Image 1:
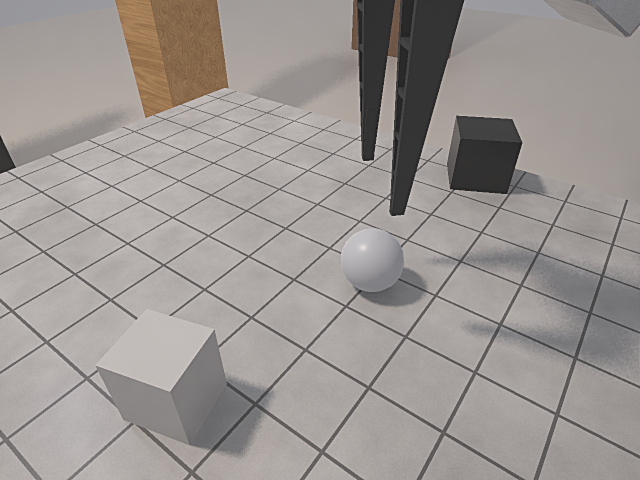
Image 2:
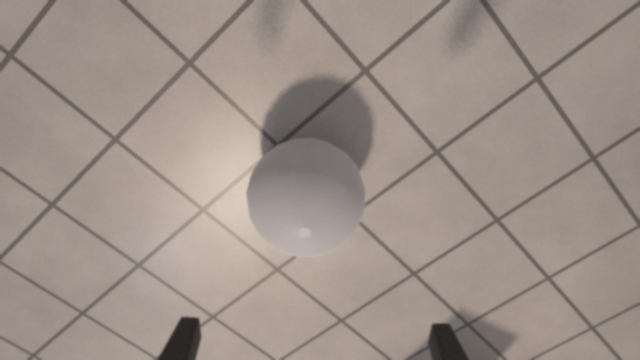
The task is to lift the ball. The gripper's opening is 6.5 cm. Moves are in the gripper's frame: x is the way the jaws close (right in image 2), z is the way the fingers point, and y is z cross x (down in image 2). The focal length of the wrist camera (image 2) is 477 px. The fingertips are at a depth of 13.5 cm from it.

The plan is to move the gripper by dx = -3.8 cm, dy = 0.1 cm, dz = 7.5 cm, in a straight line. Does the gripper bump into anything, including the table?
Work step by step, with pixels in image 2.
Path of the gripper's tip: (315, 329) to (226, 190)
Height above the table: 9.4 cm to 1.9 cm
After 5.6 cm, a finger hits the ball at (336, 229).
Answer: Yes
